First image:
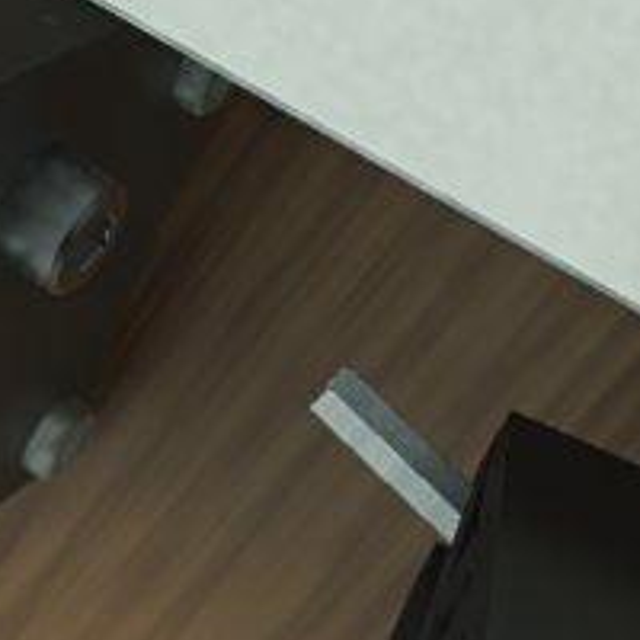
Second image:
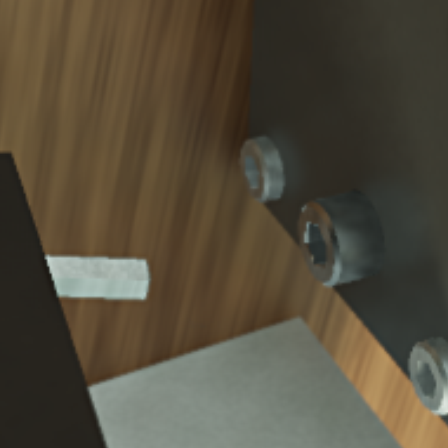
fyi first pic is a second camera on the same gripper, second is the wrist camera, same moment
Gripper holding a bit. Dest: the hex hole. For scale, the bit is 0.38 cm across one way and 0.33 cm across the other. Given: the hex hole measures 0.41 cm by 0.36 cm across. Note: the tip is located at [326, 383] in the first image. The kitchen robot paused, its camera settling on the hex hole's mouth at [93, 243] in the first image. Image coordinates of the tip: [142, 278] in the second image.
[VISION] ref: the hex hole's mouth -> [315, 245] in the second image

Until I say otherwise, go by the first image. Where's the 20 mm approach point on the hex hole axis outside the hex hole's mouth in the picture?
[382, 435]
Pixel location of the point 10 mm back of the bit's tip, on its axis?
[451, 503]
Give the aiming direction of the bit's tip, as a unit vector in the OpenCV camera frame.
[-0.70, -0.68, -0.22]
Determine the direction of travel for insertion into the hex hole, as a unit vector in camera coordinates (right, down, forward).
[-0.83, -0.55, 0.00]
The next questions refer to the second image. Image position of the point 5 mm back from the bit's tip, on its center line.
[87, 276]
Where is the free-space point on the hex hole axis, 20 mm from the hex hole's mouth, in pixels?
[98, 301]
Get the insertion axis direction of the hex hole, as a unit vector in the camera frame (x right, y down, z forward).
[0.95, -0.25, 0.21]
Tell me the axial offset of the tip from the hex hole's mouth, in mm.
15 mm
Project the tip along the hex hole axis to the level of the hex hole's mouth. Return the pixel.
[308, 236]
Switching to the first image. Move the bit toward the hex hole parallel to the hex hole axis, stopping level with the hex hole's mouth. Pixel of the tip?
[105, 235]
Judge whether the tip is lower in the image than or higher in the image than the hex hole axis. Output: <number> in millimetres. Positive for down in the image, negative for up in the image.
-1
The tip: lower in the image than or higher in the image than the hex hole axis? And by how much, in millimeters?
Higher, 1 mm
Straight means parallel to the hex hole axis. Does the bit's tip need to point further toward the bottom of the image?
Yes
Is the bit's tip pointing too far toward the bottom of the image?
No
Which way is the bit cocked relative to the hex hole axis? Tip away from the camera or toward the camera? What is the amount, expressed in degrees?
Toward, 13 degrees
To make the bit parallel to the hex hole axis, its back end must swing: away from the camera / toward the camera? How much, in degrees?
Toward, 13 degrees
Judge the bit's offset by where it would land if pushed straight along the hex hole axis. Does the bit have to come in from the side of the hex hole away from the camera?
Yes
